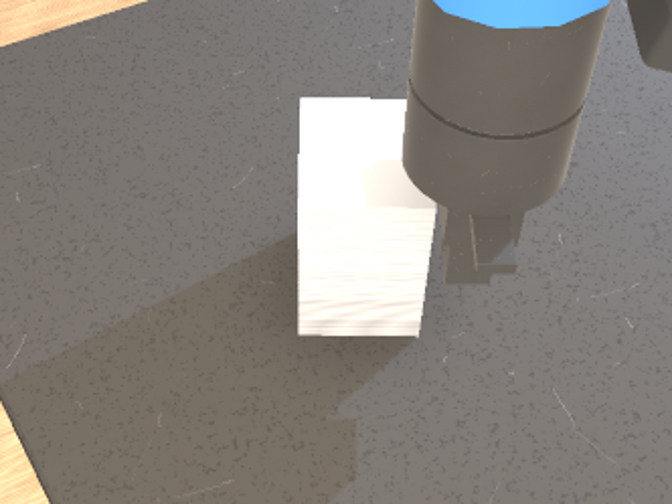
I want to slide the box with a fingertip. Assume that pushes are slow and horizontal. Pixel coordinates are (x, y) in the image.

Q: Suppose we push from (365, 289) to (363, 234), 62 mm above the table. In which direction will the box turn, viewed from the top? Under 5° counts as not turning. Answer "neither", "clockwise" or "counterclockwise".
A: neither
